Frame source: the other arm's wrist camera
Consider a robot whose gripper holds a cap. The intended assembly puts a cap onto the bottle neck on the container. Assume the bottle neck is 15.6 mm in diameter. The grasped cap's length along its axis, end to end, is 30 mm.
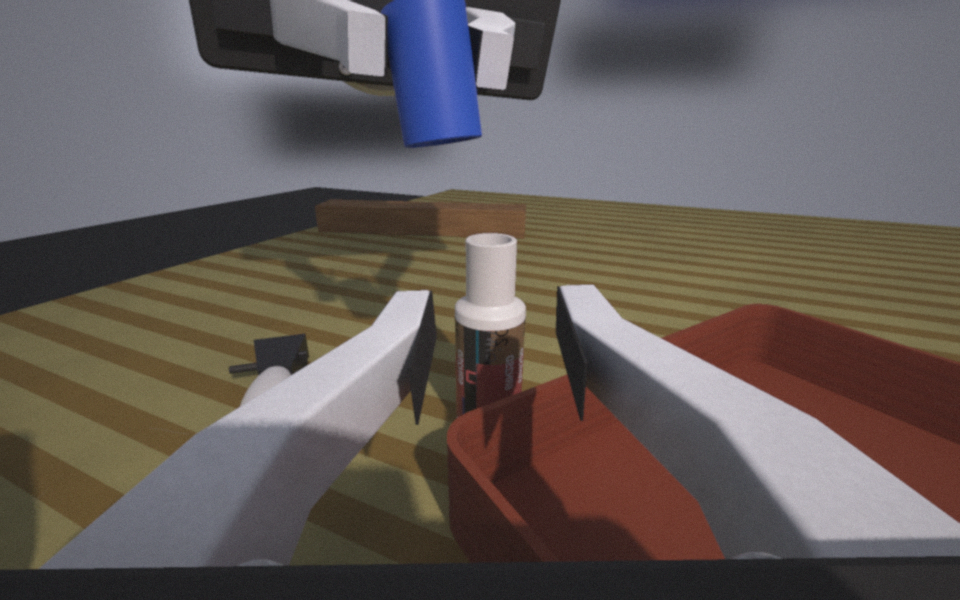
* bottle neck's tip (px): [491, 239]
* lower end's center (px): [443, 142]
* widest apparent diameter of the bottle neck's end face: 51 px
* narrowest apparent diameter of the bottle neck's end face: 13 px
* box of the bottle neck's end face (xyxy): [465, 233, 516, 246]
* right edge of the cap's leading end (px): [482, 136]
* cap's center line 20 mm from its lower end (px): [430, 57]
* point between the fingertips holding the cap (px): [433, 53]
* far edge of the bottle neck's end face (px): [490, 233]
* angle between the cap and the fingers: 68.6 degrees
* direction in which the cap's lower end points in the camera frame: [0.14, 0.95, 0.28]
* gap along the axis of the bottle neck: 28.3 mm
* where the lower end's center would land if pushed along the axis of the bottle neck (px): [446, 248]
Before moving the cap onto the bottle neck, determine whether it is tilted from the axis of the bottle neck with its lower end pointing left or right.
right
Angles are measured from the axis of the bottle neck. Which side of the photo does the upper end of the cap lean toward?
The left.
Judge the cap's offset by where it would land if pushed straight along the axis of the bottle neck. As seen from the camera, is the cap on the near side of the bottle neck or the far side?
near
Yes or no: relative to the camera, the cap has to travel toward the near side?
No
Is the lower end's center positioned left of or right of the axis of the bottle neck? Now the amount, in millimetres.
left, 13.2 mm
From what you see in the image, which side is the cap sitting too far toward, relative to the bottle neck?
The left
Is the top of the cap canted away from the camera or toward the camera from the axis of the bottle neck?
away
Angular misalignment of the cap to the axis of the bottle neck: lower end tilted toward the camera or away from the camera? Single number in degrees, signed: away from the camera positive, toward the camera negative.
-5.9
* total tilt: 9.9 degrees
